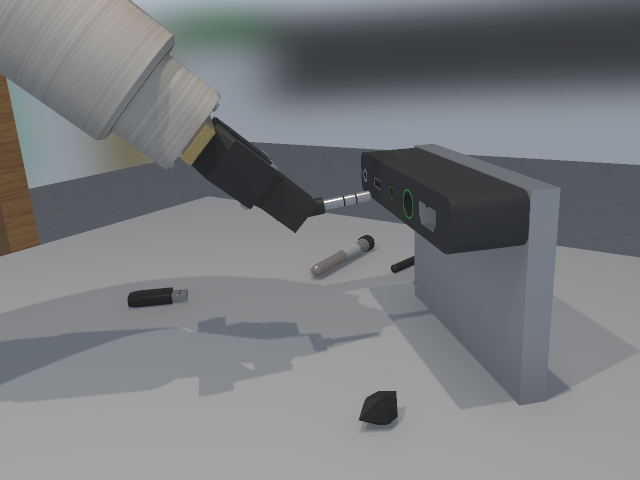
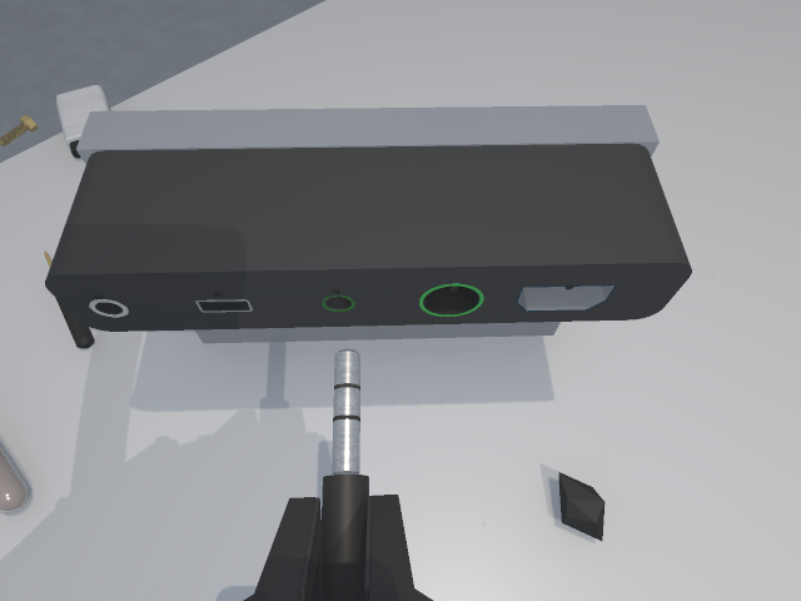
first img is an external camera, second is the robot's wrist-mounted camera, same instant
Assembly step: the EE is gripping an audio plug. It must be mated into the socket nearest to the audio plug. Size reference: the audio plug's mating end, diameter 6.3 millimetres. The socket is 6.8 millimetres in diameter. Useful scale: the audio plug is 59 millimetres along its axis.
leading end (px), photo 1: (370, 195)
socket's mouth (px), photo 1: (391, 193)
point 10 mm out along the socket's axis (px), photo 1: (376, 194)
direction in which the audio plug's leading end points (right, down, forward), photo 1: [0.97, -0.21, 0.13]
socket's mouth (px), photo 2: (338, 303)
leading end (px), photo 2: (347, 351)
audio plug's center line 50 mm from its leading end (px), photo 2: (344, 575)
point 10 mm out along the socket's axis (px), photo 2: (337, 337)
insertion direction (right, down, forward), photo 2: [-0.03, -0.86, 0.51]
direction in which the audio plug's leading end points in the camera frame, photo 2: [-0.03, -0.91, 0.41]
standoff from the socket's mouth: 14.4 mm
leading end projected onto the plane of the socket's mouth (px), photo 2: (348, 302)
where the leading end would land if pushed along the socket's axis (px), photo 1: (392, 193)
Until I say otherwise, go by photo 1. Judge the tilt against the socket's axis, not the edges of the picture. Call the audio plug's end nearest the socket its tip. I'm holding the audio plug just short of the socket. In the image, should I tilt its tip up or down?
Down
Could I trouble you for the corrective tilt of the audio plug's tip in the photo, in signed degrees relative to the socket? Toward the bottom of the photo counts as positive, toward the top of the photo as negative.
+6°
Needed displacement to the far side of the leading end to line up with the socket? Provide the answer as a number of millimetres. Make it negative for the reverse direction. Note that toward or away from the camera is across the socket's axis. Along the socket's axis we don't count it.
2.7
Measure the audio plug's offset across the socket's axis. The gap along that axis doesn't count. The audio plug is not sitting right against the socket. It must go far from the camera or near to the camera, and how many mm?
Far from the camera, by 2.7 mm.
